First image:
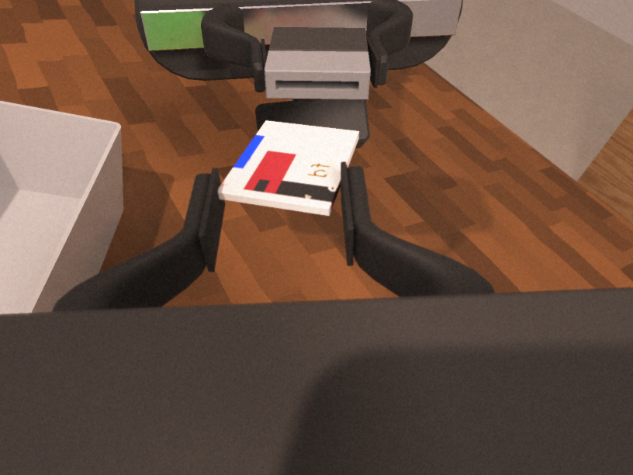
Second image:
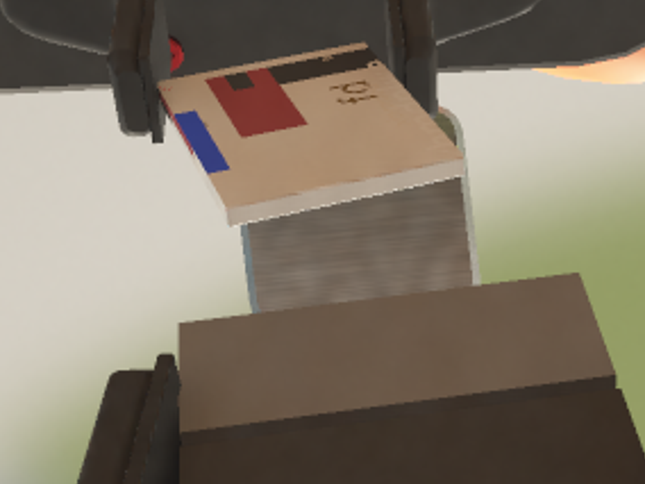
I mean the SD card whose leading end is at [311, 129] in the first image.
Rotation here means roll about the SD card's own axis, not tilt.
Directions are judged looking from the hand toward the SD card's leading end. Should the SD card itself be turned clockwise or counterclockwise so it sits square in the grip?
counterclockwise
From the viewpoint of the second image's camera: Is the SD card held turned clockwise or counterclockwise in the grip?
counterclockwise
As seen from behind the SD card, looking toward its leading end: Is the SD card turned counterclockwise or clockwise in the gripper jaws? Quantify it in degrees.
2 degrees clockwise
